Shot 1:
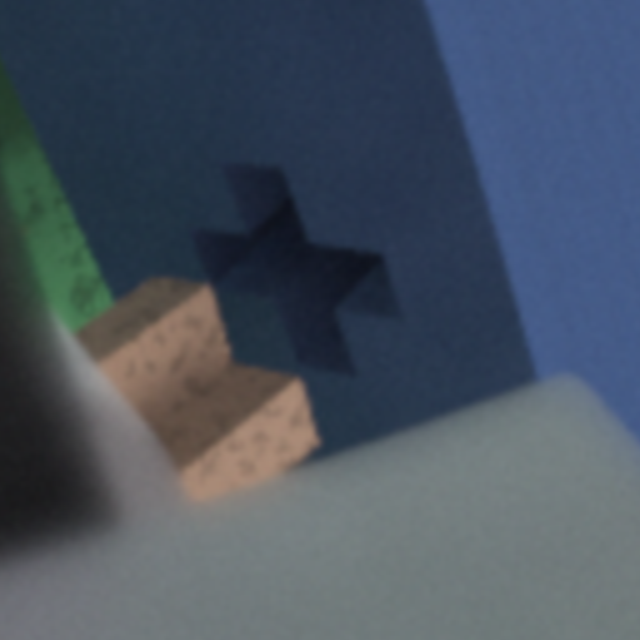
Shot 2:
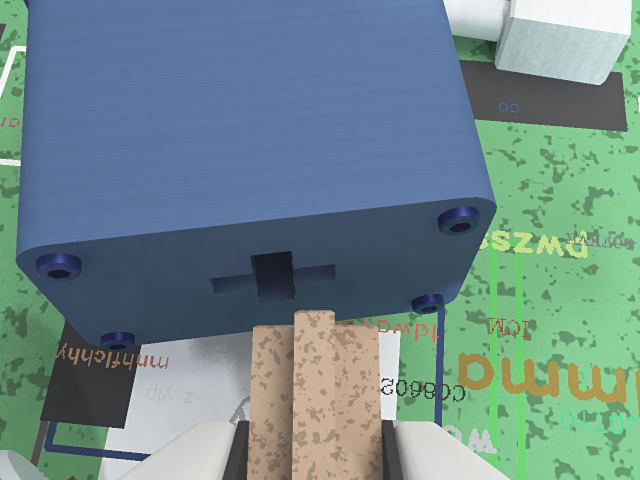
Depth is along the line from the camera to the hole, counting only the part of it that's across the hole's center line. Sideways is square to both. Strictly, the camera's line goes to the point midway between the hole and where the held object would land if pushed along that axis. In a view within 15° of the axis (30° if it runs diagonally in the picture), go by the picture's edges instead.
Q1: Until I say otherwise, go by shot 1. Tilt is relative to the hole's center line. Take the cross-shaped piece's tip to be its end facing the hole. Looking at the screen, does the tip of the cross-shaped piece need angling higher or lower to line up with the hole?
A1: Higher

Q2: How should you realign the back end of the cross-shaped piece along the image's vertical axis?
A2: Tilt it down

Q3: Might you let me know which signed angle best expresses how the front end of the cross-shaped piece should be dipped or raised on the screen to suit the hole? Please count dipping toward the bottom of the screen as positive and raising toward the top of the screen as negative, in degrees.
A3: -6.1°

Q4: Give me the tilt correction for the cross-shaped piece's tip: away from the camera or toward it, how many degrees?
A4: Toward the camera, 4.2°

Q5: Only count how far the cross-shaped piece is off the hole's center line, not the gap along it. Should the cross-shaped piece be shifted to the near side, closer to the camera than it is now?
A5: Yes

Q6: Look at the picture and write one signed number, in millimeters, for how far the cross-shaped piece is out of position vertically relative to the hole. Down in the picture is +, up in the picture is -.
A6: +2 mm
